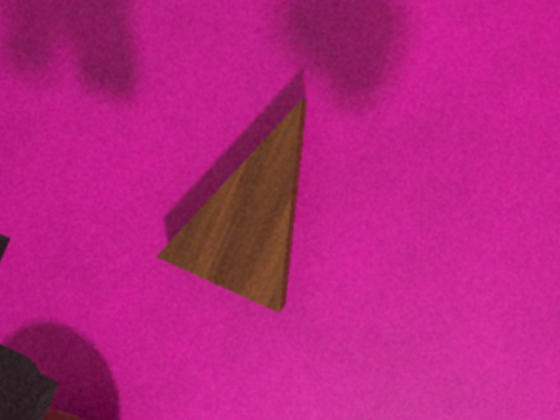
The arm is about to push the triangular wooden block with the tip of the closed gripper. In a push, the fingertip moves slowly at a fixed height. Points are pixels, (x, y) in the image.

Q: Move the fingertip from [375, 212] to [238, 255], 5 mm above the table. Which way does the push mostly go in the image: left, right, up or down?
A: left

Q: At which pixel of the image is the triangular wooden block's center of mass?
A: [250, 221]

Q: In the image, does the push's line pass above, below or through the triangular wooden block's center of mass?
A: Below it

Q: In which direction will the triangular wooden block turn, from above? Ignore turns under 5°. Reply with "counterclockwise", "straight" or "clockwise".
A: clockwise
